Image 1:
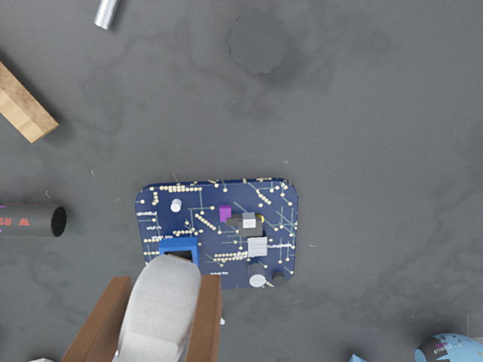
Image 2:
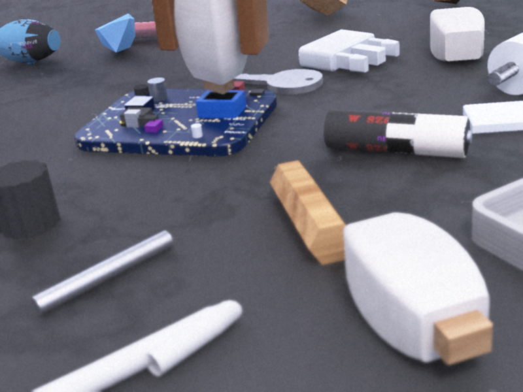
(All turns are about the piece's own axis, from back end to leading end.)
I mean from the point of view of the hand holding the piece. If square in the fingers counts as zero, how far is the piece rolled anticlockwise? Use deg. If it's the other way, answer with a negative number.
-21

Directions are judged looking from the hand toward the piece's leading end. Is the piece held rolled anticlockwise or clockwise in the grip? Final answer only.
Clockwise

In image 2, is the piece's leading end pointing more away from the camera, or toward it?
Away

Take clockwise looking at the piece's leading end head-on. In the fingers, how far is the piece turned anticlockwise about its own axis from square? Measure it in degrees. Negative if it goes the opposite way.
21
